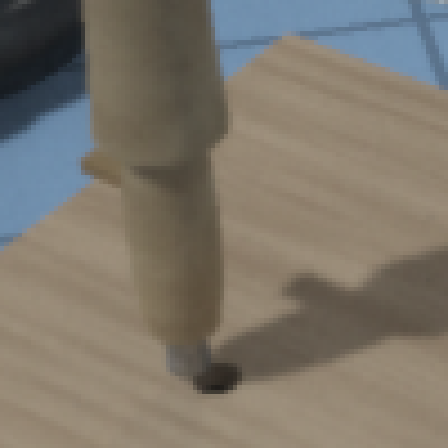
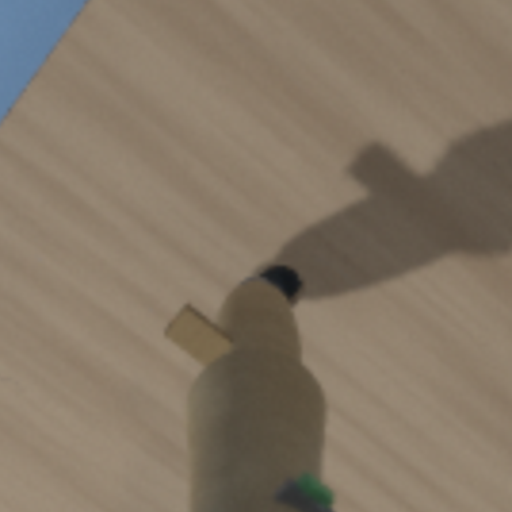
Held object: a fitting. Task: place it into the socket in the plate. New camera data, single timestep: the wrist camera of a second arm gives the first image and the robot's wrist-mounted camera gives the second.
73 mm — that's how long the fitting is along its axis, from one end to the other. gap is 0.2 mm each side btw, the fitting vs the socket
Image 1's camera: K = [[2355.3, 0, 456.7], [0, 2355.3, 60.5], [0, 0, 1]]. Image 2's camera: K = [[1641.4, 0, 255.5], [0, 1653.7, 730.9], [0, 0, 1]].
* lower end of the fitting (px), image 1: (188, 364)
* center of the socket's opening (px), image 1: (216, 377)
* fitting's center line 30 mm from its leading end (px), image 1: (153, 66)
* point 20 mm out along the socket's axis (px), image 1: (195, 186)
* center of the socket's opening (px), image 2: (280, 288)
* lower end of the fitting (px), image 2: (255, 295)
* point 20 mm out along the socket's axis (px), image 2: (283, 382)
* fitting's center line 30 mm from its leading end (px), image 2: (255, 447)
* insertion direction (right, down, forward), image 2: [0.00, -0.59, 0.81]
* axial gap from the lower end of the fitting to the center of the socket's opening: 1.6 mm
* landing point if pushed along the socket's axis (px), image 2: (255, 288)
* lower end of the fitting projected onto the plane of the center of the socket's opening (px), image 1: (190, 379)
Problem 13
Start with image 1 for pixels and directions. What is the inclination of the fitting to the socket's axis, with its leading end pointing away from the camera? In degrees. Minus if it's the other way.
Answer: 0
